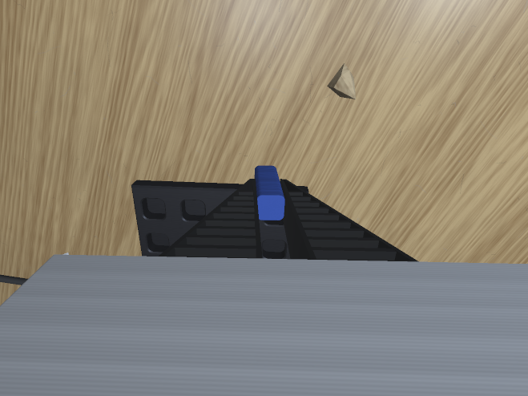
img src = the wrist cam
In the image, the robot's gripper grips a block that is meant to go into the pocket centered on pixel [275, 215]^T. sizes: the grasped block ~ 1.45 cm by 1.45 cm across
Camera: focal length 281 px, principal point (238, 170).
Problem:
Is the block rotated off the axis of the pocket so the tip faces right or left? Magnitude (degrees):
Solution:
3.7 deg left

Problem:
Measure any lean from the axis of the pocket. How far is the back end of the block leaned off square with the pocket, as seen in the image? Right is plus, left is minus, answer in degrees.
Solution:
3.7°

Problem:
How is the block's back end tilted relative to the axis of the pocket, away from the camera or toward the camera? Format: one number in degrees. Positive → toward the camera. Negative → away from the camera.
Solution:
0.9

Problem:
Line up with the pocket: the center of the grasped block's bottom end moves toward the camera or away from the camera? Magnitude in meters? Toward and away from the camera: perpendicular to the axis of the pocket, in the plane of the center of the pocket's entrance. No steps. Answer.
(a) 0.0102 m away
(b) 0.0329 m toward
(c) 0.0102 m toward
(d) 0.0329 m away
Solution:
d

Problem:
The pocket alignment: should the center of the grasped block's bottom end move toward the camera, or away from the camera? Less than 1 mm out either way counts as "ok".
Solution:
away

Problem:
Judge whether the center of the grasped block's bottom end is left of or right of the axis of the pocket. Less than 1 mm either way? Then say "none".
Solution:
left

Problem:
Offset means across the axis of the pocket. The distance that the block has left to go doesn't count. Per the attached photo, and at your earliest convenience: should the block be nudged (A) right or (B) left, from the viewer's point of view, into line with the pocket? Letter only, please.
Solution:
A
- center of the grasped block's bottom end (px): (265, 175)
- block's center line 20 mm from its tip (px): (267, 187)
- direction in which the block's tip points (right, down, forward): [0.03, -0.34, 0.94]
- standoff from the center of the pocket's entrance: 0.0046 m
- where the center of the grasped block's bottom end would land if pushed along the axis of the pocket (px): (265, 173)
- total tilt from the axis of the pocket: 3.8 deg
